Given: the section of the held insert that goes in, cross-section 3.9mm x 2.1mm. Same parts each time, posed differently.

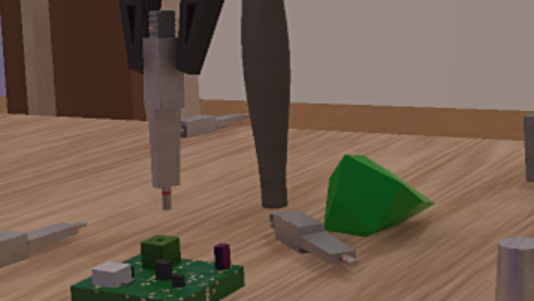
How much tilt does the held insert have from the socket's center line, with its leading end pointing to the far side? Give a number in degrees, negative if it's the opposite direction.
-3

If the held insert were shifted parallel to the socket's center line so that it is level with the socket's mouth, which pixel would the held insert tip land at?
(168, 235)

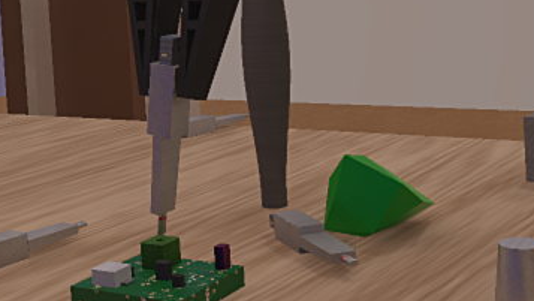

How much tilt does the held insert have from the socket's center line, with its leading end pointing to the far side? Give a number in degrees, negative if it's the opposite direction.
5

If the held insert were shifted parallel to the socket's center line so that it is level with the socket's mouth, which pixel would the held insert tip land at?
(161, 239)

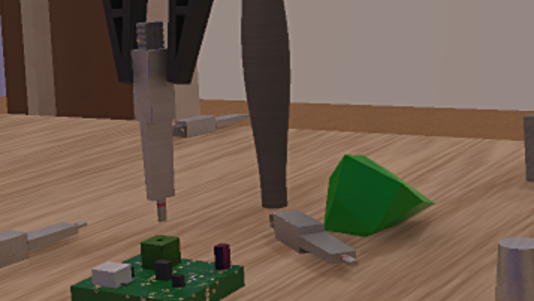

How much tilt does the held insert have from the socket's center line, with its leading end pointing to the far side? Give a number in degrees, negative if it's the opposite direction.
0

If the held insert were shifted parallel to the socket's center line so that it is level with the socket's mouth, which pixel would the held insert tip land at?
(163, 237)

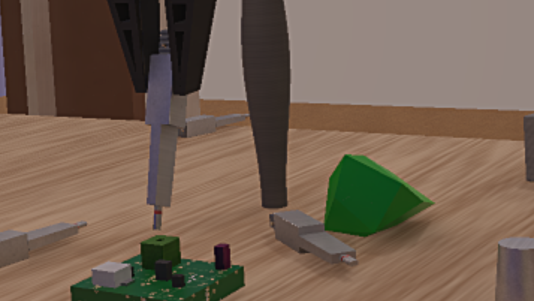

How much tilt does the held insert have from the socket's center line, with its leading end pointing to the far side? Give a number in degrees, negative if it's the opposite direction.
-16

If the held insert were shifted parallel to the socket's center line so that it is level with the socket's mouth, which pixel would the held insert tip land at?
(157, 243)

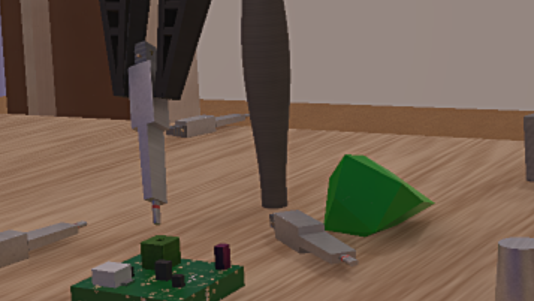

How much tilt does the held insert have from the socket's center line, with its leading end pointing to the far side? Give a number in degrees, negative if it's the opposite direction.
-31

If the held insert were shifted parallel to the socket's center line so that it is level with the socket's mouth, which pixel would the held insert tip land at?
(157, 237)

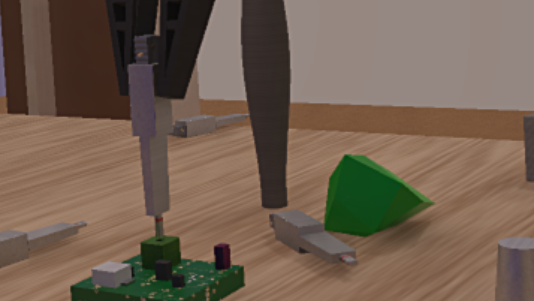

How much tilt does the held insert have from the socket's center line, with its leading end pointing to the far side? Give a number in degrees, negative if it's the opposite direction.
0

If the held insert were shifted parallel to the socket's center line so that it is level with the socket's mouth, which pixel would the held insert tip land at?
(159, 239)
